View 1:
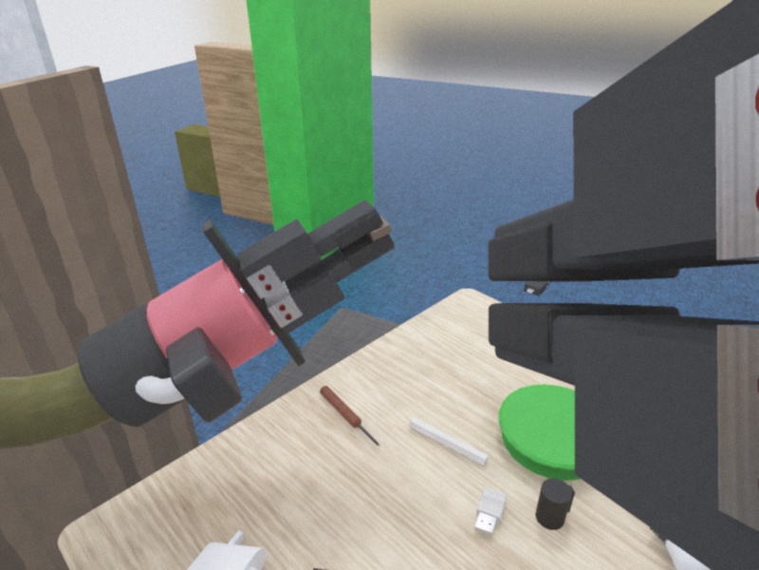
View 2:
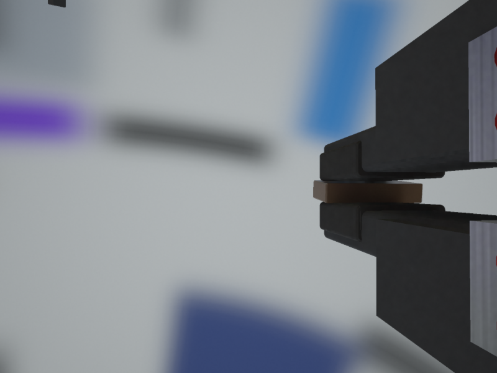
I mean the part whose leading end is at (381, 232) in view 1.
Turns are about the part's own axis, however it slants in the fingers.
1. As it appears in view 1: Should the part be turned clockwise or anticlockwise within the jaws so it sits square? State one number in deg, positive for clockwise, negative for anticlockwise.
-6

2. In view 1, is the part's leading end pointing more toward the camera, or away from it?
Toward
